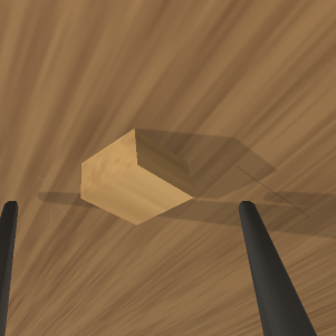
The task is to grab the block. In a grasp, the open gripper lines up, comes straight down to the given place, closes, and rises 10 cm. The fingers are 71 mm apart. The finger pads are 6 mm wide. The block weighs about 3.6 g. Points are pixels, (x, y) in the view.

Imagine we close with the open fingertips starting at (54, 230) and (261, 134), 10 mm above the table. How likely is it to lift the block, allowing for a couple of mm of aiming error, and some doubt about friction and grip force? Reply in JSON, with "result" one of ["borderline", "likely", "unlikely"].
{"result": "borderline"}
